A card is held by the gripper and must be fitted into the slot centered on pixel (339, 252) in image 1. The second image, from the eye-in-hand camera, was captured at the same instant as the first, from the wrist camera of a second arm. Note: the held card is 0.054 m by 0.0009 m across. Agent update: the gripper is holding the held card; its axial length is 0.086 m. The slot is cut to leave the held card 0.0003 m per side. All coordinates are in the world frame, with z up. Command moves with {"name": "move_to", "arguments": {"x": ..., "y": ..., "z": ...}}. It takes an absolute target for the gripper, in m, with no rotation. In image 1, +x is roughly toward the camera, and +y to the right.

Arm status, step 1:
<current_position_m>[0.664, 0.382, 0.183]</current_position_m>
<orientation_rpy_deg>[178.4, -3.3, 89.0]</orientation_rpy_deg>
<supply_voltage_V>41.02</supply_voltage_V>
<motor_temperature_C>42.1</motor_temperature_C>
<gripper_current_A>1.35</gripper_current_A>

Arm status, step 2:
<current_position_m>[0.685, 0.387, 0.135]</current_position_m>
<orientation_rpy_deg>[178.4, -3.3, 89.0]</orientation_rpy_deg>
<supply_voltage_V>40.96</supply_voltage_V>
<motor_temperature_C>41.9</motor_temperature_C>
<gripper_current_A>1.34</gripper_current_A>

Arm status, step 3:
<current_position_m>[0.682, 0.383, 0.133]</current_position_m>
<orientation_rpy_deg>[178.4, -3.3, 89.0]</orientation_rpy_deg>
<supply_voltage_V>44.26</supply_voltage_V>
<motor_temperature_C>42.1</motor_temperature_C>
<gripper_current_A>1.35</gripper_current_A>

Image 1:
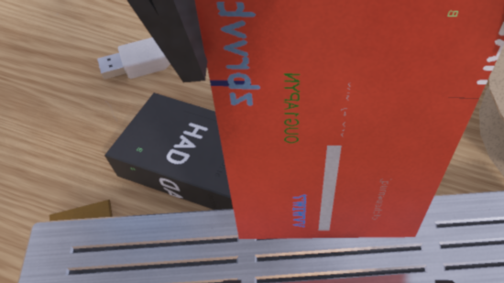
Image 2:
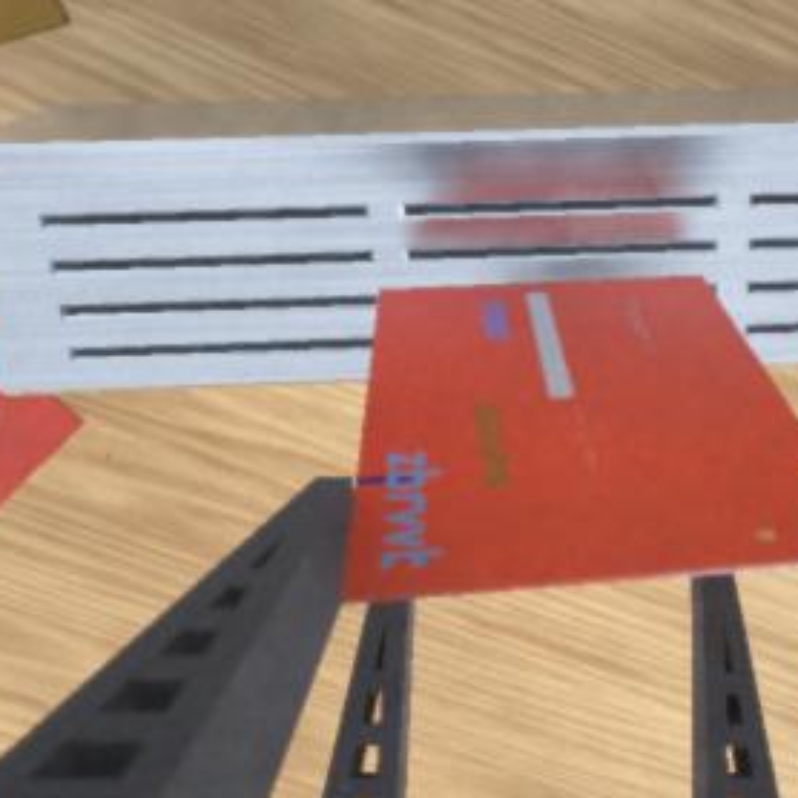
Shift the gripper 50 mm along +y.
{"name": "move_to", "arguments": {"x": 0.682, "y": 0.433, "z": 0.133}}

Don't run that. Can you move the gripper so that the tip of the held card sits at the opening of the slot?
{"name": "move_to", "arguments": {"x": 0.680, "y": 0.386, "z": 0.120}}
